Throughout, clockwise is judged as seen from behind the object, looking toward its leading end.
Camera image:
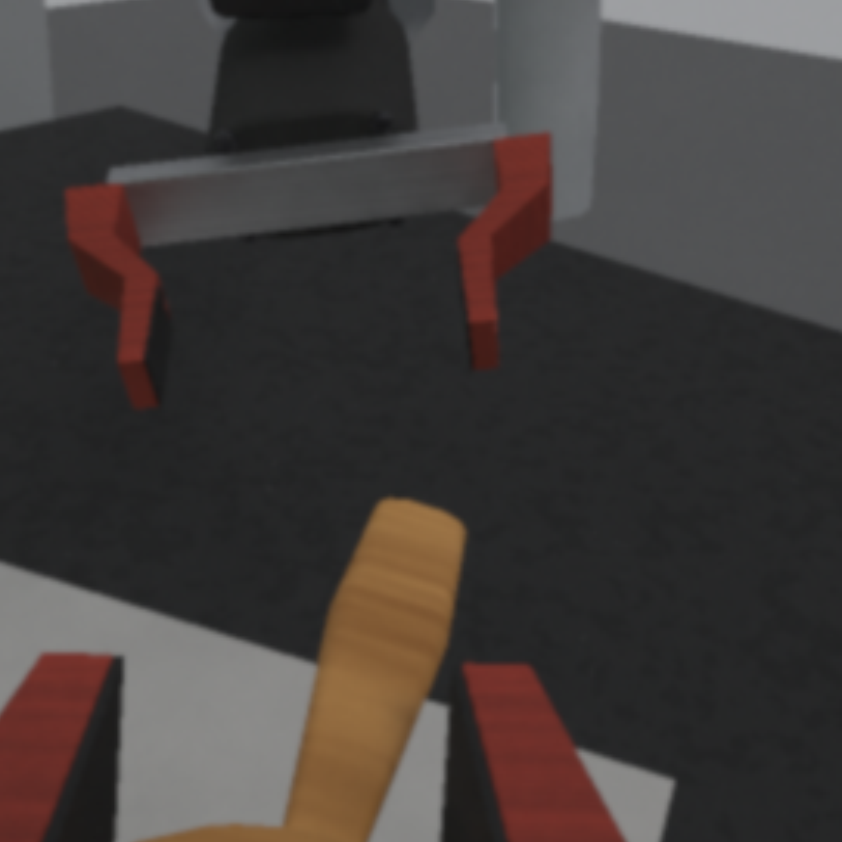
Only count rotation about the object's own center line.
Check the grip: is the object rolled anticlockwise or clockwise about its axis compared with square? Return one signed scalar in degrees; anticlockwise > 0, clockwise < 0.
-13

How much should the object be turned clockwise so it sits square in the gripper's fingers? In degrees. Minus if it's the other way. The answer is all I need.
-13

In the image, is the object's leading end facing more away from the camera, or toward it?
away
